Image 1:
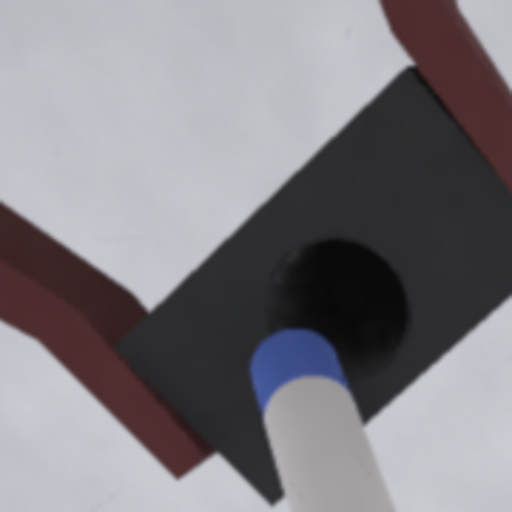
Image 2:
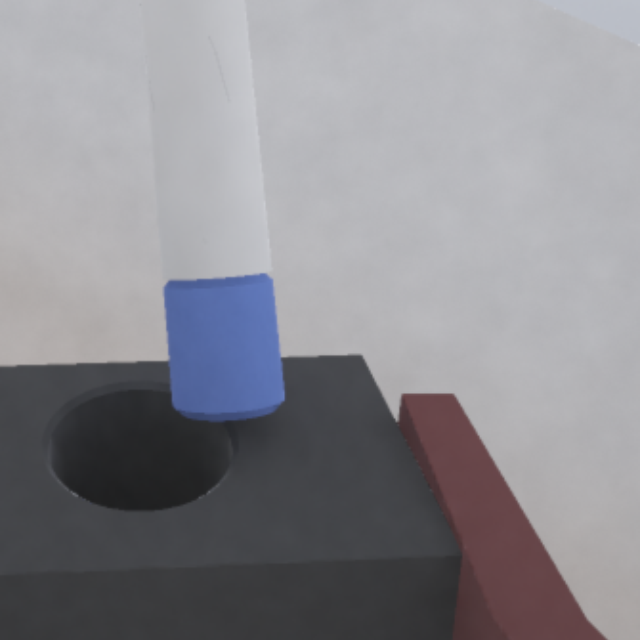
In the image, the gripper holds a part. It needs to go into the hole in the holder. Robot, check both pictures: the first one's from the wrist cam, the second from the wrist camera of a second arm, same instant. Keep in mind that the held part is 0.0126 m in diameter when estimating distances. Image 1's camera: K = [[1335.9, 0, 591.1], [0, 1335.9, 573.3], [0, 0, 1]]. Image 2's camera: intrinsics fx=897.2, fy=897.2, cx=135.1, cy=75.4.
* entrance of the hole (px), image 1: (338, 310)
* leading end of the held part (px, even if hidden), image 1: (293, 364)
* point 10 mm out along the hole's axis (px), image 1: (326, 323)
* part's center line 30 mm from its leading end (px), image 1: (330, 474)
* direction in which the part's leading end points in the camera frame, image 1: [-0.32, -0.60, 0.73]
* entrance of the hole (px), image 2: (140, 439)
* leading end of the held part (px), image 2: (229, 409)
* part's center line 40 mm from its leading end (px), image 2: (197, 60)
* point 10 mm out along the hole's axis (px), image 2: (139, 360)
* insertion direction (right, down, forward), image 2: [0.00, 0.96, 0.27]
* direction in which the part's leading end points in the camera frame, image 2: [0.08, 0.98, -0.16]
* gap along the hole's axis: 2.4 mm
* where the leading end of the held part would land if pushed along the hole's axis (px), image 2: (228, 428)
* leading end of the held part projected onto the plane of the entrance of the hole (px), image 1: (296, 361)

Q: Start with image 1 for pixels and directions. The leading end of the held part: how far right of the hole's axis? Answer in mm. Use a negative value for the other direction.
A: -6.8

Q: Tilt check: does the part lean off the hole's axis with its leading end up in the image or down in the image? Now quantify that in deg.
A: up, 17°

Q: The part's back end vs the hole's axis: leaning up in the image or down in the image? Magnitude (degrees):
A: down, 17°

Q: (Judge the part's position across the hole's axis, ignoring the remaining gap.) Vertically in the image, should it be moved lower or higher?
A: Higher

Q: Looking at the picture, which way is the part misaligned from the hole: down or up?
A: Down

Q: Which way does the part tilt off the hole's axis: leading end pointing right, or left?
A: left

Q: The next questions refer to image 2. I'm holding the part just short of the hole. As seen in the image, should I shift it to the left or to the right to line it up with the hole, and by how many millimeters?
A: To the left, 9.9 mm
